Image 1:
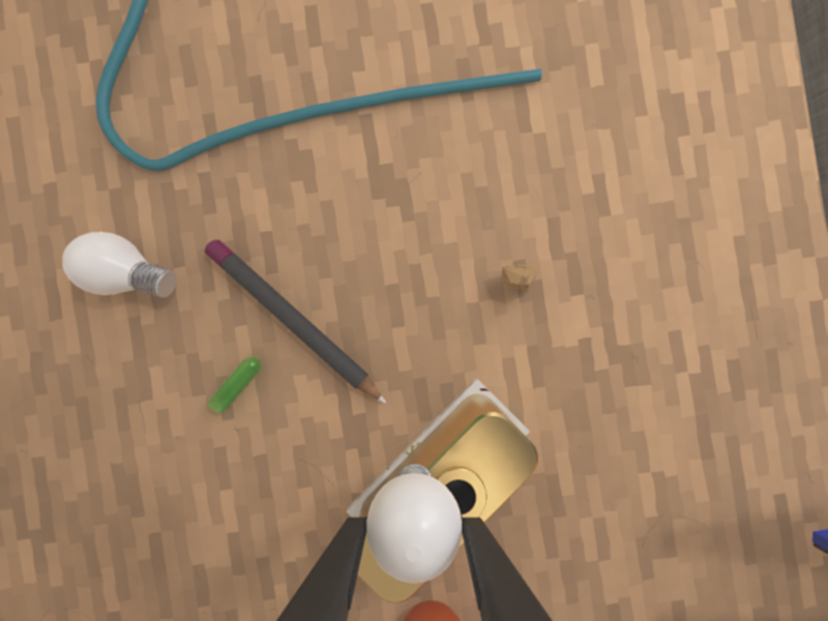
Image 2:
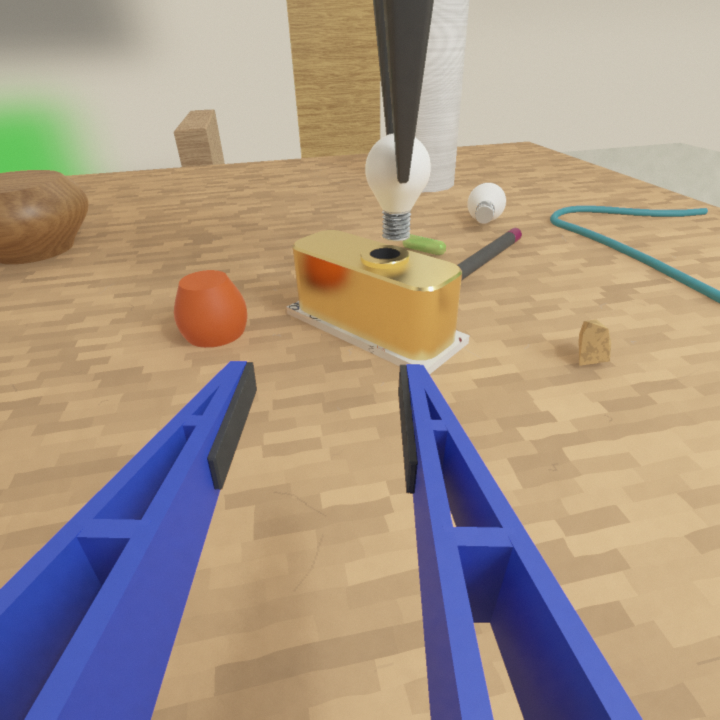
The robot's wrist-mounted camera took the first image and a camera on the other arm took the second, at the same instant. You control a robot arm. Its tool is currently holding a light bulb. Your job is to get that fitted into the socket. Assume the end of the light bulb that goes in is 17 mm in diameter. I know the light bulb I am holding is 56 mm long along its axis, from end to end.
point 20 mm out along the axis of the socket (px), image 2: (384, 218)
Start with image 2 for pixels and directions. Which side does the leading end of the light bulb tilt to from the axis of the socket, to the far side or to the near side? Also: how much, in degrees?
0.6° to the near side
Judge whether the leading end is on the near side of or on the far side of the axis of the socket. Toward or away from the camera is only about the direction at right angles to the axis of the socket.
far side
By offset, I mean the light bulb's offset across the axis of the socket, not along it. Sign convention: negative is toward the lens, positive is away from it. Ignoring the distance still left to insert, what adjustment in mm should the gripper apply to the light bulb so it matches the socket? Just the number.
-22
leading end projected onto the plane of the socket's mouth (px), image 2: (395, 239)
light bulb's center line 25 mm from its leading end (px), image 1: (414, 507)
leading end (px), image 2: (395, 236)
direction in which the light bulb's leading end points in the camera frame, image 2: [0.02, 0.83, 0.56]
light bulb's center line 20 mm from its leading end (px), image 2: (396, 202)
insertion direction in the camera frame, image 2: [0.03, 0.82, 0.57]
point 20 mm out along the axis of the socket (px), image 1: (464, 520)
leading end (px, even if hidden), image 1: (415, 480)
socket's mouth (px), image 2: (384, 253)
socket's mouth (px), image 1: (458, 497)
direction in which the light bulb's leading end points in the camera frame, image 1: [0.01, 0.02, 1.00]
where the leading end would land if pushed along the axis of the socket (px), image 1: (415, 479)
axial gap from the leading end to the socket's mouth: 2 mm
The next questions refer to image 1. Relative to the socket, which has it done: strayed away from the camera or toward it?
toward
